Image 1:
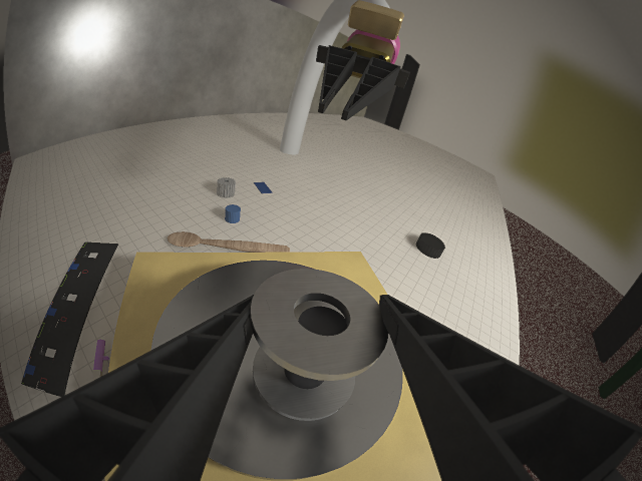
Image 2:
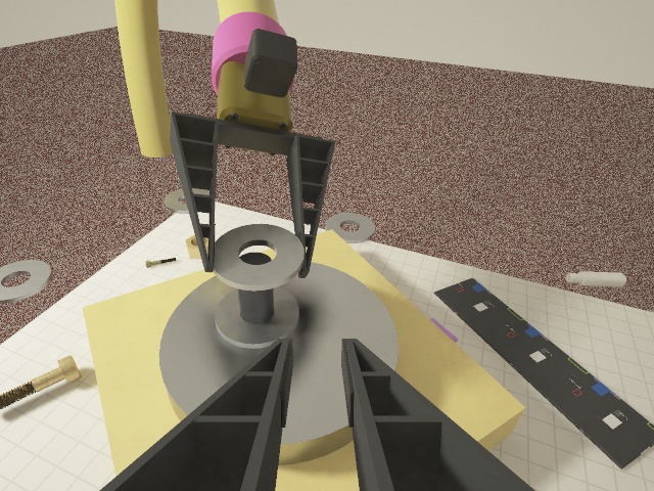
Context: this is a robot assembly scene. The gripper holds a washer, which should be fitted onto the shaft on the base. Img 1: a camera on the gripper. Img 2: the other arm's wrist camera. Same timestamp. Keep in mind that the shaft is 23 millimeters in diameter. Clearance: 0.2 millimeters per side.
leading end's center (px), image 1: [319, 320]
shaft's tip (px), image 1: [324, 326]
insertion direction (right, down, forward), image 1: [-0.23, 0.80, 0.56]
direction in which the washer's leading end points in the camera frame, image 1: [-0.24, 0.83, 0.50]
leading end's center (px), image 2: [257, 257]
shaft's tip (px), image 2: [253, 263]
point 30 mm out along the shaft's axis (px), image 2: [250, 222]
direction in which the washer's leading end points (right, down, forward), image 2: [-0.04, 0.76, 0.65]
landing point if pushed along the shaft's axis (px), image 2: [258, 262]
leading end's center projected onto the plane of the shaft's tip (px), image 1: [317, 325]
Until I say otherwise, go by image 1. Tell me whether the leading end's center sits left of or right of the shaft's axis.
left
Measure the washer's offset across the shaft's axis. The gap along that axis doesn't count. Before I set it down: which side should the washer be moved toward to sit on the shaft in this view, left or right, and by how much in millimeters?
Right, 2.8 millimeters
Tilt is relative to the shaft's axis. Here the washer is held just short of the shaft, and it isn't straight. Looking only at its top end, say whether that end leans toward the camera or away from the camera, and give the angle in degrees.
Away from the camera, 4°
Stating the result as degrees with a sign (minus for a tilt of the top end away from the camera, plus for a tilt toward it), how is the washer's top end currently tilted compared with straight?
-4°
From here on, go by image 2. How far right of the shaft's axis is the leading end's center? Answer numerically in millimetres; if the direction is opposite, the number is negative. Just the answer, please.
2.9
